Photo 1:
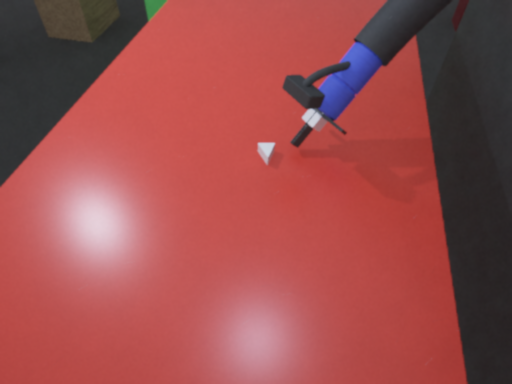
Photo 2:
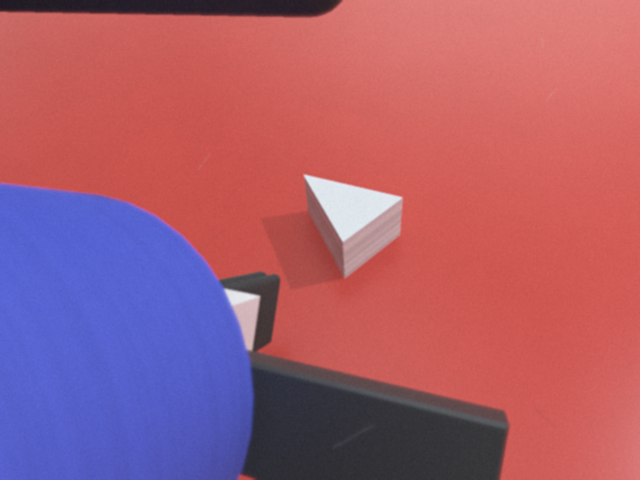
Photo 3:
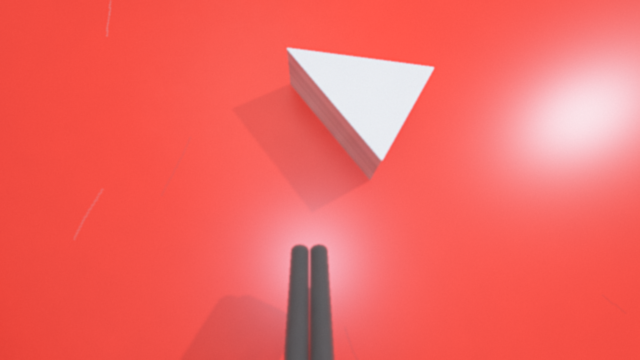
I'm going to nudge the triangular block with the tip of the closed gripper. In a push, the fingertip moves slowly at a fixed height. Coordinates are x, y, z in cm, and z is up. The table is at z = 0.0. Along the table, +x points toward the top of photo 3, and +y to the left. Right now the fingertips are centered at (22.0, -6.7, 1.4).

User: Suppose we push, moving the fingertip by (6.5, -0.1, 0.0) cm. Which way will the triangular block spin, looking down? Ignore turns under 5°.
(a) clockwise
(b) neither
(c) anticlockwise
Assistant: a

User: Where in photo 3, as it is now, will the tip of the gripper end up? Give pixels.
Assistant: (315, 46)

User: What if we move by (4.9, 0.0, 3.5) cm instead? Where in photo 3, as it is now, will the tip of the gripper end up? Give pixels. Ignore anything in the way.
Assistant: (312, 10)
